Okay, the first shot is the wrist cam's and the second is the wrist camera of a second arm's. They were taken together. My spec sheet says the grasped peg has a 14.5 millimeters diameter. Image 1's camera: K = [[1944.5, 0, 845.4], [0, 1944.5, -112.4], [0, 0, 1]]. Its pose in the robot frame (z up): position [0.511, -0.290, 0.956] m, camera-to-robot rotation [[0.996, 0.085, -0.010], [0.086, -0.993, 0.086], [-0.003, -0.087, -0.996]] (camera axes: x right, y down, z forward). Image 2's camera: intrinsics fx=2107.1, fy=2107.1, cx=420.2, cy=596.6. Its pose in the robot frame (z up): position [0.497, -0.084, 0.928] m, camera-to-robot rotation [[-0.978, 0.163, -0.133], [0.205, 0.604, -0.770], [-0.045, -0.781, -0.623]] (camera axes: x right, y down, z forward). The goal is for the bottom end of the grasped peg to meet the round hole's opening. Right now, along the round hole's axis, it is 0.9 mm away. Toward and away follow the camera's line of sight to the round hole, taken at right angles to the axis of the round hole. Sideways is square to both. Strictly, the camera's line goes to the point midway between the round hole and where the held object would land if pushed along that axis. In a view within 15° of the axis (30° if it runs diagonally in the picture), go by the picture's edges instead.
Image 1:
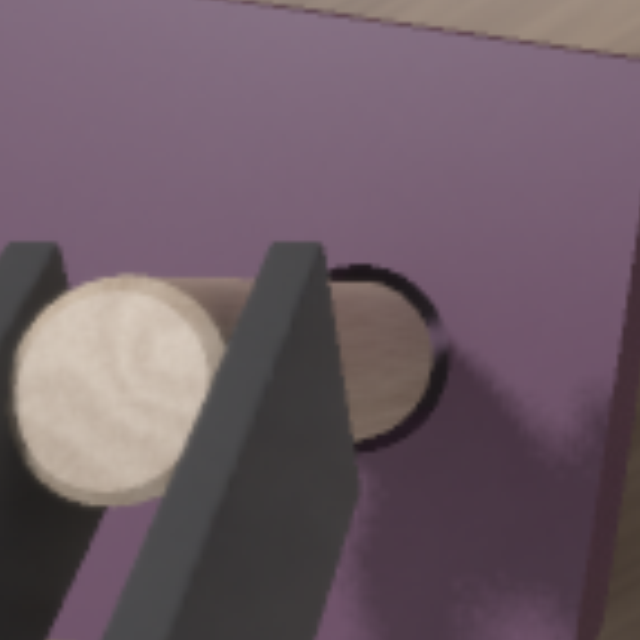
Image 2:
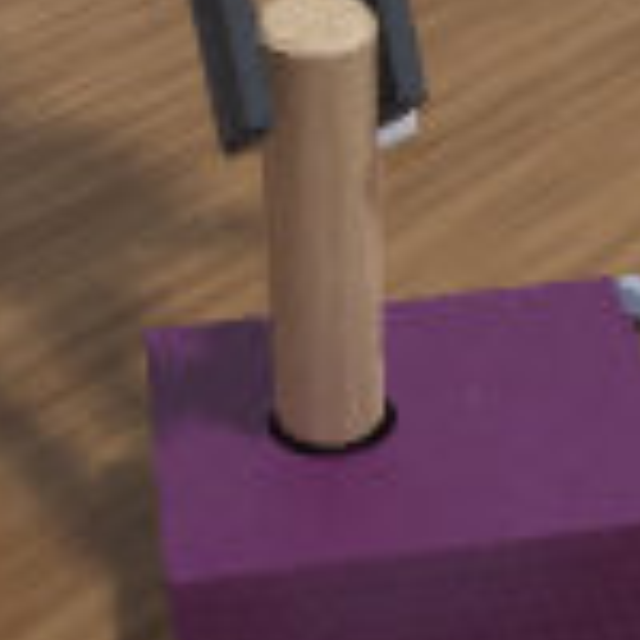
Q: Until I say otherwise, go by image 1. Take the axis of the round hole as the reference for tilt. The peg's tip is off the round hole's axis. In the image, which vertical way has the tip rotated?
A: Down

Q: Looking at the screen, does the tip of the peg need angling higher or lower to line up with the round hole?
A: Higher

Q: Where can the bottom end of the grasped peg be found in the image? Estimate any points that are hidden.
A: (357,359)

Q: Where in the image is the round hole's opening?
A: (357,358)

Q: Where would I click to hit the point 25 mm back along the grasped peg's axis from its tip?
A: (278,369)

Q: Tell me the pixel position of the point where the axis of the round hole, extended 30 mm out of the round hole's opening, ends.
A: (261,416)

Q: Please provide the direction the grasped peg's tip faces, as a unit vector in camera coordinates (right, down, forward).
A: [0.01, 0.20, 0.98]

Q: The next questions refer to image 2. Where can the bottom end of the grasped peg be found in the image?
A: (330,415)

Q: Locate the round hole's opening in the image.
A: (332,420)

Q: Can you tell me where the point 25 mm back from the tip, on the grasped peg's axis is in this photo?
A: (324,265)

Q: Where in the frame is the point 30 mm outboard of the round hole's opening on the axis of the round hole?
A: (316,225)

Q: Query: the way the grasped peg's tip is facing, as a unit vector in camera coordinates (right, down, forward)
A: [0.00, 0.71, 0.71]

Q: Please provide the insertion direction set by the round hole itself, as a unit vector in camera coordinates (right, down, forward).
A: [0.05, 0.78, 0.62]

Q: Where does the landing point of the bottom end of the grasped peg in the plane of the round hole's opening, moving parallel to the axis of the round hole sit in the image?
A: (330,421)

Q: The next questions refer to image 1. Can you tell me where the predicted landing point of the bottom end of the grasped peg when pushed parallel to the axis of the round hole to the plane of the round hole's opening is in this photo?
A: (360,358)
